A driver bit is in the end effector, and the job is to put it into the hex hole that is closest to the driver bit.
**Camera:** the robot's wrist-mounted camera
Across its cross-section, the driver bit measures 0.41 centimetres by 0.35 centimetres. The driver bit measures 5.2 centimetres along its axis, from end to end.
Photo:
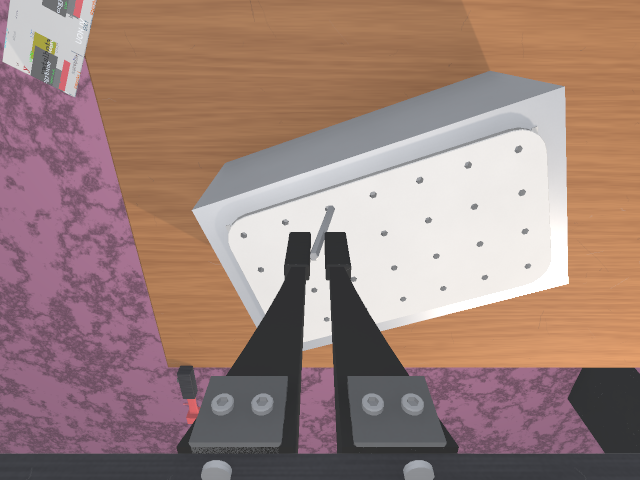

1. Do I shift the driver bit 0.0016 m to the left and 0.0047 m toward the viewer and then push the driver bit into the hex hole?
Not yet. That move goes the wrong way. Tilt the driver bit's tail end 10 degrees to the right and 2 degrees away from the viewer, pivoting on its tip. Roll it 13 degrees anticlockwise, as seen from its tail end. Move the driver bit 0.0016 m to the left and 0.0047 m away from the viewer. Then guide it straight in.
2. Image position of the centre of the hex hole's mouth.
(328, 208)
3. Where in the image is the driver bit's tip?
(331, 208)
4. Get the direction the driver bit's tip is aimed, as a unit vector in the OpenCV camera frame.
[0.17, -0.46, 0.87]
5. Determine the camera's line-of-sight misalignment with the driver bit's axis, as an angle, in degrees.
24
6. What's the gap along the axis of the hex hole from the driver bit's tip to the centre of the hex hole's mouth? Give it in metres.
0.0104 m
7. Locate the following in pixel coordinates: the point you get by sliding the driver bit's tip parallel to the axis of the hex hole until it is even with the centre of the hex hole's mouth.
(330, 200)
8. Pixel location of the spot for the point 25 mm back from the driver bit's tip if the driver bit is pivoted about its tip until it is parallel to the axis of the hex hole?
(333, 230)
